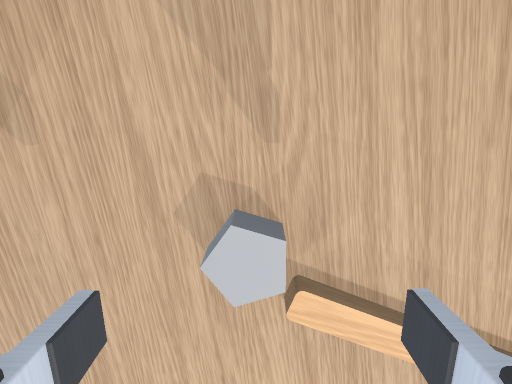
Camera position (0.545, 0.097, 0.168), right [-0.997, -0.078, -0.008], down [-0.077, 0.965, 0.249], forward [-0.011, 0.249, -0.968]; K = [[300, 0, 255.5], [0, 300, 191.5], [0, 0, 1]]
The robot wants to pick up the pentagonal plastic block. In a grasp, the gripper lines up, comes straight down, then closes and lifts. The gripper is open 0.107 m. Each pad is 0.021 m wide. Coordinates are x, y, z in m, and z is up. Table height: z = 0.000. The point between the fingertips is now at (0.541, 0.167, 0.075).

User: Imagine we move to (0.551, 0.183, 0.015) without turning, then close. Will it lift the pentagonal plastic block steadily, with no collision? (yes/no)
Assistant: yes
